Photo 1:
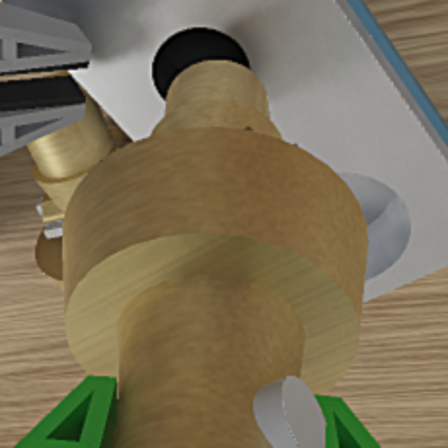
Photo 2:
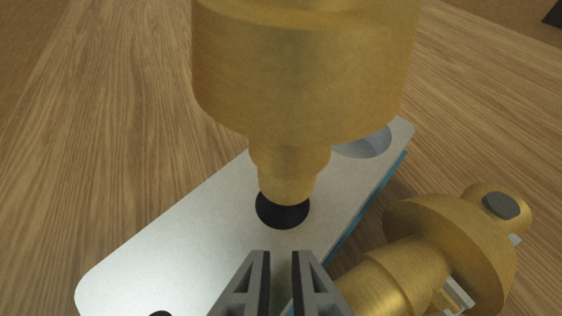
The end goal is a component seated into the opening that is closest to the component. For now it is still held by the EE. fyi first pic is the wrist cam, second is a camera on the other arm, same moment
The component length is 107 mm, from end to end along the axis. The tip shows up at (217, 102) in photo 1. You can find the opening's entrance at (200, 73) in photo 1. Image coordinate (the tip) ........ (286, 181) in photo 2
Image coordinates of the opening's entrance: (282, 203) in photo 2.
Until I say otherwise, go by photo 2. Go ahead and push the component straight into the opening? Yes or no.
No. Tilt the component's tail end 2.7 deg left and 2.1 deg to the near side, pivoting on its tip. Shift the component 2 mm left and 5 mm to the near side. Then guide it straight in.
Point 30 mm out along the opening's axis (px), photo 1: (192, 130)
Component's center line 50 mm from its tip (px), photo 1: (212, 236)
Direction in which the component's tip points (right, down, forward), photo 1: [0.07, -0.57, 0.82]
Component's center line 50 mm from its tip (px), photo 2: (295, 87)
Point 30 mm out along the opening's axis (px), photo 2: (282, 167)
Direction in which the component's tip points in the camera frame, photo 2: [-0.04, 0.65, 0.76]
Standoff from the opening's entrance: 11 mm
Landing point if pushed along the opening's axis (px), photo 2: (286, 193)
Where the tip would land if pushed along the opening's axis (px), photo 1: (218, 83)
